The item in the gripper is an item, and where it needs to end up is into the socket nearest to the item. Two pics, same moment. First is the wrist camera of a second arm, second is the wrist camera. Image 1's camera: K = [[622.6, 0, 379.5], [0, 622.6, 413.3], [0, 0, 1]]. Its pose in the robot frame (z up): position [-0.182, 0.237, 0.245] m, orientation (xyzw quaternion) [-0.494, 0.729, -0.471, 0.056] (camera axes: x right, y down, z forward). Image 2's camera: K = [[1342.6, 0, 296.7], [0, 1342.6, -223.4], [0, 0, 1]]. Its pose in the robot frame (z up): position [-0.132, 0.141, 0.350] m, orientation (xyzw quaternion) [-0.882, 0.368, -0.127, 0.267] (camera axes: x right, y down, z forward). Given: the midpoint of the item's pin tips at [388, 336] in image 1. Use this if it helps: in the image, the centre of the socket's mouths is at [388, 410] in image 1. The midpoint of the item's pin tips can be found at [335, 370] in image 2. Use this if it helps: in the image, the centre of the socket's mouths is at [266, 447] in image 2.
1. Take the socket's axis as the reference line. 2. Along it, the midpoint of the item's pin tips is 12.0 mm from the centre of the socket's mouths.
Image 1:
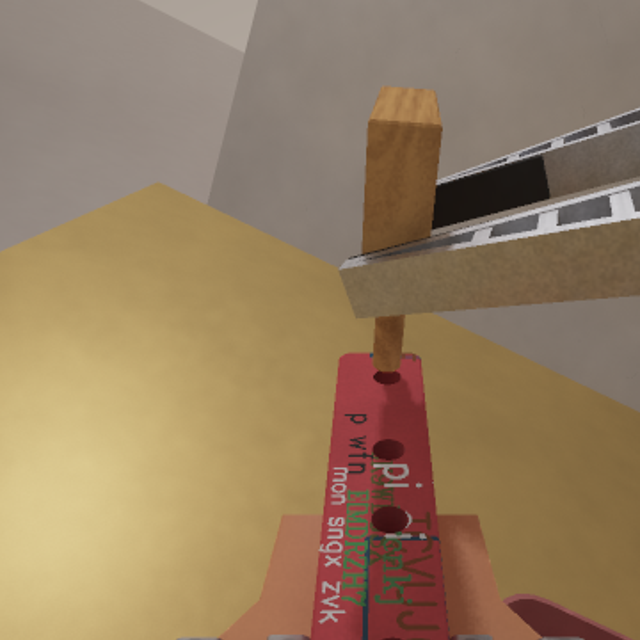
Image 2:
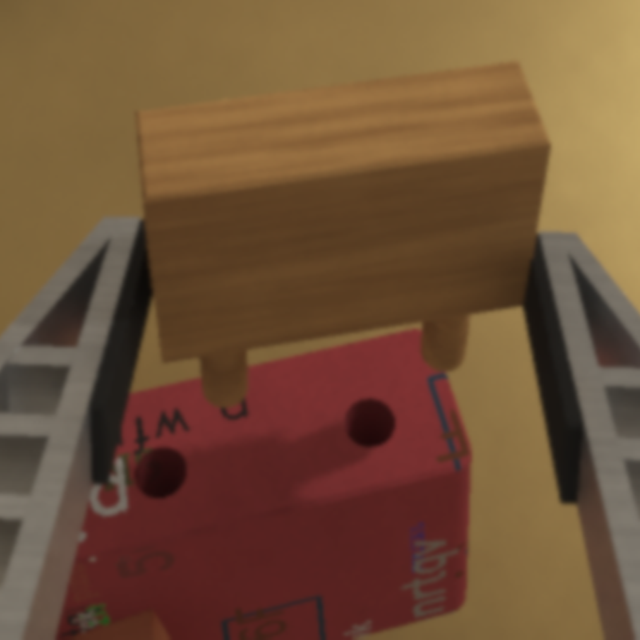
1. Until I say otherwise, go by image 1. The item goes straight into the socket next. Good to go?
Not yet. Tilt the item's back end 4° left, pivoting on its leading end. Roll it 3° counterclockwise, as seen from its back end. Shift the item 9 mm to the near side. Then push it straight in.
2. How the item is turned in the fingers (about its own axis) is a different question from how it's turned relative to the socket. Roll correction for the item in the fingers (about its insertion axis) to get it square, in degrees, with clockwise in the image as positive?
12°
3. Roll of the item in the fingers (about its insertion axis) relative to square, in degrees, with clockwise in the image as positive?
-12°
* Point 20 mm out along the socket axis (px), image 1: [388, 321]
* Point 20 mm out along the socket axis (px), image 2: [254, 343]
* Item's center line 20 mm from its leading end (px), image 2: [337, 266]
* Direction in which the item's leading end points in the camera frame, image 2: [0.01, 0.80, 0.60]
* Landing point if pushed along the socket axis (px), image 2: [338, 431]
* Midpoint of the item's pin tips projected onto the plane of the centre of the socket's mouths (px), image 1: [388, 386]
